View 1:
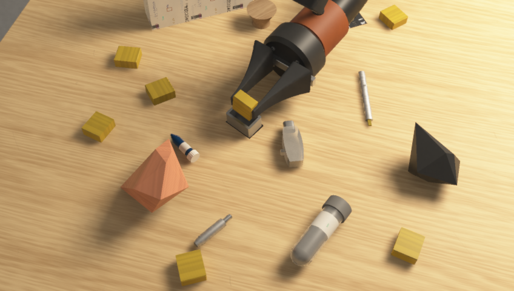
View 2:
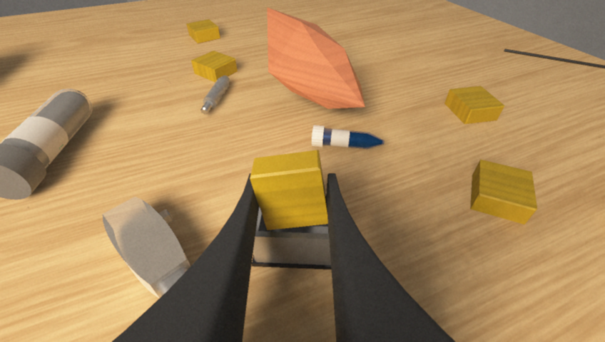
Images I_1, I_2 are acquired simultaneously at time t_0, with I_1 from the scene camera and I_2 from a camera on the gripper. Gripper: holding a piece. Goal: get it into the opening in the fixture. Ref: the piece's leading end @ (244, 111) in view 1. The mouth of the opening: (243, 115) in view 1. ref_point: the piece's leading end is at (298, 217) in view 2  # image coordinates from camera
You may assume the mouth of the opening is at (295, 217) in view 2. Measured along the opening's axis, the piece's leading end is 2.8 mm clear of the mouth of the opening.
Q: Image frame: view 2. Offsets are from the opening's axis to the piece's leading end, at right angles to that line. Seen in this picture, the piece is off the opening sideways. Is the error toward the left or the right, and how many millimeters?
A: Toward the right, 1.1 mm
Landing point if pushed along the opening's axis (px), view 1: (244, 112)
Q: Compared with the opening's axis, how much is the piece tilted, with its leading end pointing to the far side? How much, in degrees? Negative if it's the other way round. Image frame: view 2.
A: -1
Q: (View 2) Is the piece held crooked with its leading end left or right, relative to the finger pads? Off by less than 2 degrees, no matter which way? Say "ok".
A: Right
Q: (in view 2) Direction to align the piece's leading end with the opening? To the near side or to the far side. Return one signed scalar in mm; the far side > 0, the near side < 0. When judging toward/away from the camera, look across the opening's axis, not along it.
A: 2.6
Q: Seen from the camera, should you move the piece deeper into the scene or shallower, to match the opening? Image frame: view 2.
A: Deeper
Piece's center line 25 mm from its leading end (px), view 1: (245, 100)
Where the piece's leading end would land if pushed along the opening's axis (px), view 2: (298, 221)
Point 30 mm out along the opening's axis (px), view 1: (242, 99)
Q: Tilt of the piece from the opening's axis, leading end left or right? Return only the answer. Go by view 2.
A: Right
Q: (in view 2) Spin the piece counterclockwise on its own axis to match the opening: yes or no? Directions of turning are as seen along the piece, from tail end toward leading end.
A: No
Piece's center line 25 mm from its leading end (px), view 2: (286, 169)
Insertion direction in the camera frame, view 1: [0.04, 0.52, 0.85]
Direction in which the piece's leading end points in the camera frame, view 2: [0.15, 0.78, 0.61]
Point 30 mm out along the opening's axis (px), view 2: (294, 160)
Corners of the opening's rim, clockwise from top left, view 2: (263, 202), (329, 204), (330, 233), (257, 231)
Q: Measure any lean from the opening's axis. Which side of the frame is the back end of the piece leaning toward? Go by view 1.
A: Right
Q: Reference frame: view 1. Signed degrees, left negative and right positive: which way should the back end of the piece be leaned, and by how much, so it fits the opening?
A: -6°
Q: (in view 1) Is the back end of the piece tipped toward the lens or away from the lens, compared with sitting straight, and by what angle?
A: Toward the lens, 7°
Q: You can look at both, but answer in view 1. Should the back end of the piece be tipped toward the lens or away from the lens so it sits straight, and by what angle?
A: Away from the lens, 7°
